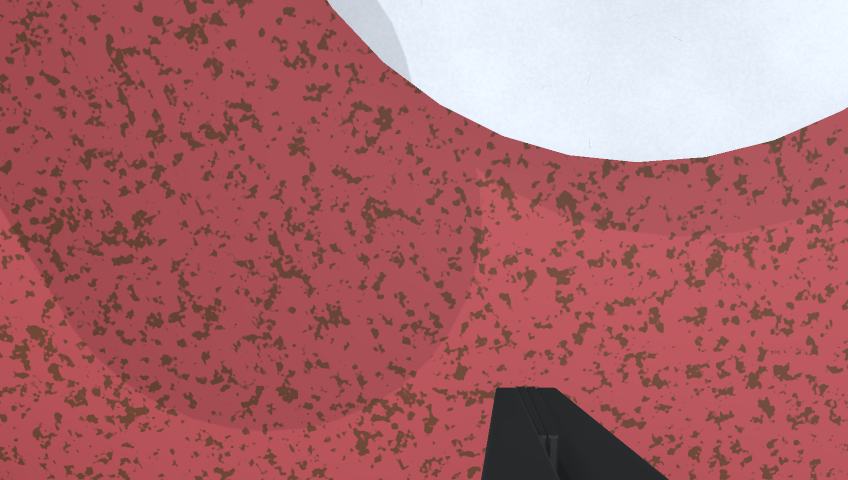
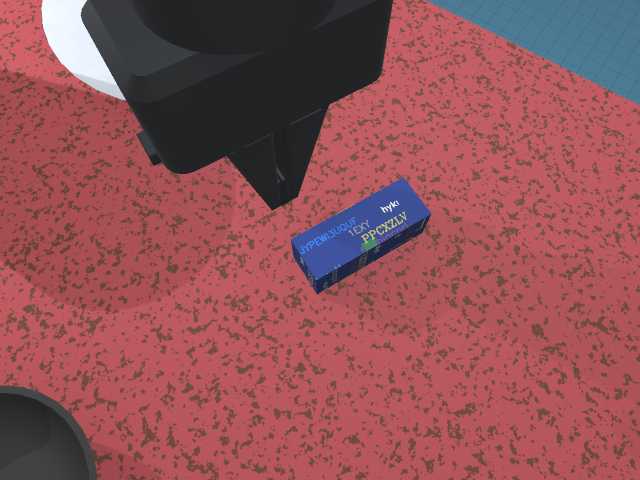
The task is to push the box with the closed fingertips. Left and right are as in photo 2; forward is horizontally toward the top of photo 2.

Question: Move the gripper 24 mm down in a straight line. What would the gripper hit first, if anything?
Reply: The table
